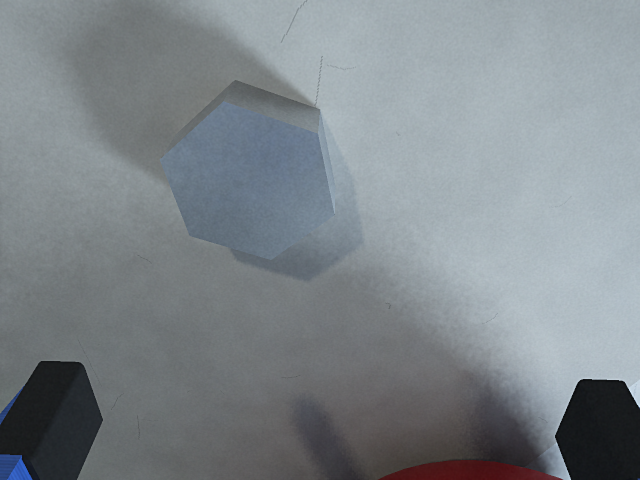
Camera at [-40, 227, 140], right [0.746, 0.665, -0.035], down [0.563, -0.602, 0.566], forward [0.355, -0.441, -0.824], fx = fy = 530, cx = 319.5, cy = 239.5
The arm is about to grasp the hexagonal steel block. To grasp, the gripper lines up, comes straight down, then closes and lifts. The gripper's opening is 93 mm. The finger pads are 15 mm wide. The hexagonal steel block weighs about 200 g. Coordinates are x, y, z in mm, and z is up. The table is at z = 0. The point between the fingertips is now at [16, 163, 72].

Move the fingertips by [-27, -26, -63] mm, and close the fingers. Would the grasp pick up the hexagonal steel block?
No

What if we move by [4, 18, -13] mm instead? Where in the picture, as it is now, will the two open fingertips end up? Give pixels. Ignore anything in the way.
[180, 308] and [632, 322]

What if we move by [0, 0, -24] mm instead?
[134, 311] and [531, 324]

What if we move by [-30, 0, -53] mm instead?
[69, 178] and [426, 187]

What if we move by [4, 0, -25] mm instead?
[150, 318] and [539, 331]

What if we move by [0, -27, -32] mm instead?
[92, 346] and [435, 357]

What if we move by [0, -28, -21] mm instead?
[75, 377] and [440, 390]

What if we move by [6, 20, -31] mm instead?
[207, 257] and [606, 269]

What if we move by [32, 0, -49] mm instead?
[254, 310] and [570, 320]
